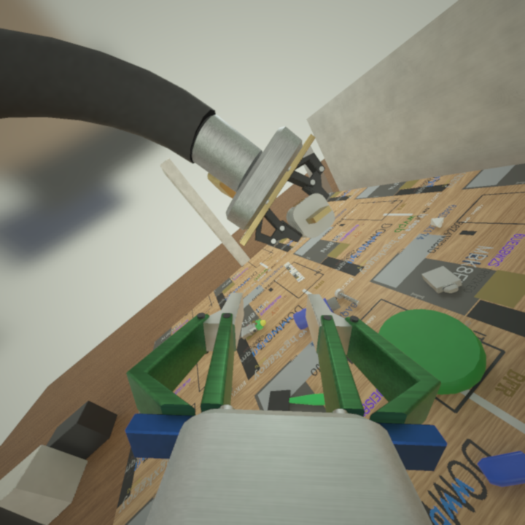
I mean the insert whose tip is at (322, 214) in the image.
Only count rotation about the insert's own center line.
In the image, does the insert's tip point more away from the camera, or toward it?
toward

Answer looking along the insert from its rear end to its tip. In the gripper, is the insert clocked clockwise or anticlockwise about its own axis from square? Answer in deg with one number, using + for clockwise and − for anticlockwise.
-18.5
